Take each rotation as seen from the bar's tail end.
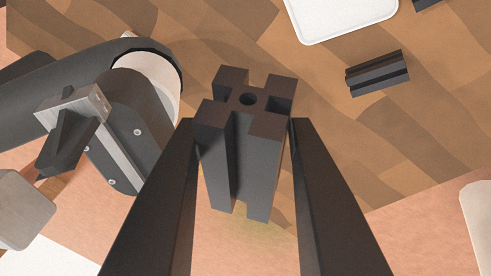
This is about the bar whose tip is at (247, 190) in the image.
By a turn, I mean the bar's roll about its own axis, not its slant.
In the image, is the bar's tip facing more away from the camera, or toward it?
away
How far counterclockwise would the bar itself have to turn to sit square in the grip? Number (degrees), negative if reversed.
16
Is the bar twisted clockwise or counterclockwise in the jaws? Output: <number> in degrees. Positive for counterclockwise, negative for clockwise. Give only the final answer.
-16
